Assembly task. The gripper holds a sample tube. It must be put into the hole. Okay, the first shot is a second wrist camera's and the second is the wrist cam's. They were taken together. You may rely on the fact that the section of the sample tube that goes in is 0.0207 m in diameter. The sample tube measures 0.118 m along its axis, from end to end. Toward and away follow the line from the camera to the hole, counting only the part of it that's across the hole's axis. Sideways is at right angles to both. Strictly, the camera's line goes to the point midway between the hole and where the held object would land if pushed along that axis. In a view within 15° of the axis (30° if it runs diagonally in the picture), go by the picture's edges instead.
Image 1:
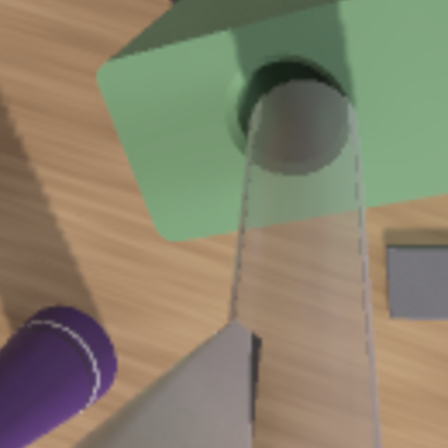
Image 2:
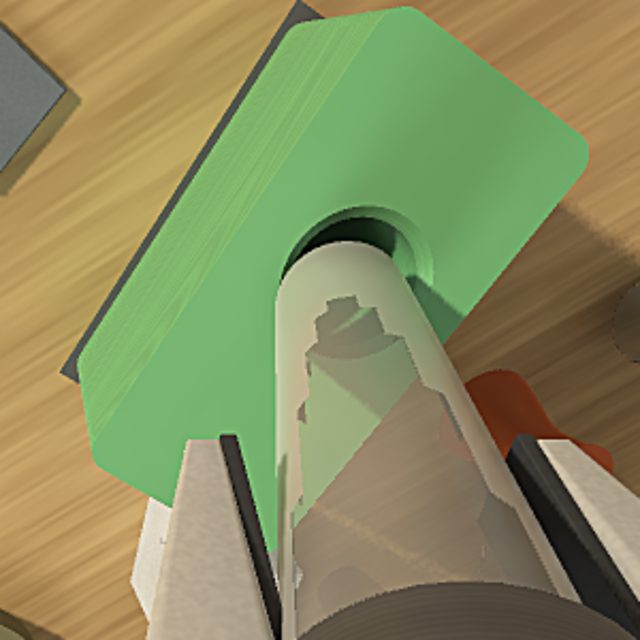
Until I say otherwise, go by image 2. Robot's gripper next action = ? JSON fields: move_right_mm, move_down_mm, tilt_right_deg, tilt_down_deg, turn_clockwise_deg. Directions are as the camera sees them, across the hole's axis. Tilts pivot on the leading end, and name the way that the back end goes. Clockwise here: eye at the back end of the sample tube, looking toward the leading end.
{"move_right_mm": 3.3, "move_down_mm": -2.4, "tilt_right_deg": 13, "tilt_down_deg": -2, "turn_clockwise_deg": 0}
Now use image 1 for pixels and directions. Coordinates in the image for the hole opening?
(286, 116)
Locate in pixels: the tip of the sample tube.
(303, 126)
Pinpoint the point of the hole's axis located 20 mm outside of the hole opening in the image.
(262, 158)
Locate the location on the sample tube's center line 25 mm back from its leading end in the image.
(302, 200)
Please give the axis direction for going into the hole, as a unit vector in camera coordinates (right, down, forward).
[0.24, -0.46, 0.85]
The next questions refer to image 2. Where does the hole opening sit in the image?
(356, 285)
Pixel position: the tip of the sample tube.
(340, 304)
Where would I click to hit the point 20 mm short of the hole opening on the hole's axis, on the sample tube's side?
(399, 314)
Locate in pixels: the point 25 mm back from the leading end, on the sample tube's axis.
(351, 349)
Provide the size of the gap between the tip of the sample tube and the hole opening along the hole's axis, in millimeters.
3.4
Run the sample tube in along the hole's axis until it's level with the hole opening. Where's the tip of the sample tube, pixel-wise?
(334, 299)
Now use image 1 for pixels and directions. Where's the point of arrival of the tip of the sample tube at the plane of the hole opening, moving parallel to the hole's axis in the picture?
(307, 120)
